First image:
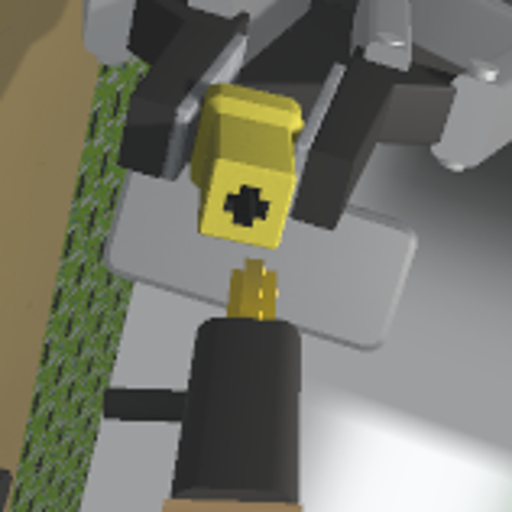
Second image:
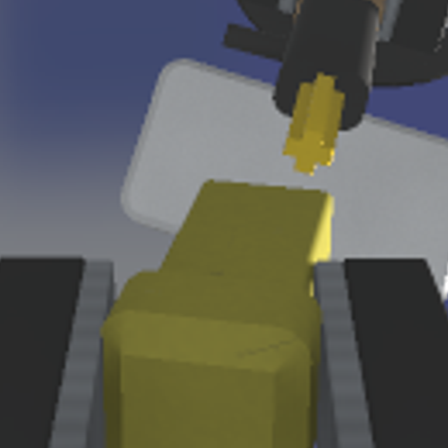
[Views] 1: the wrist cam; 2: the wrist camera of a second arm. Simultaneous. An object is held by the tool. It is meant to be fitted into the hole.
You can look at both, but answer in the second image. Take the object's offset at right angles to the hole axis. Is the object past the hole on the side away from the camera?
Yes

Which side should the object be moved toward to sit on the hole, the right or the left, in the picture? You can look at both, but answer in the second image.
left

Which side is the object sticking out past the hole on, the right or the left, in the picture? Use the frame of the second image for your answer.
right

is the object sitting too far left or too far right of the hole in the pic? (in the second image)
too far right

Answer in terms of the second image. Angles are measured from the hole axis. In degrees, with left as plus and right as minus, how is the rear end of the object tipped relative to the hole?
+3°
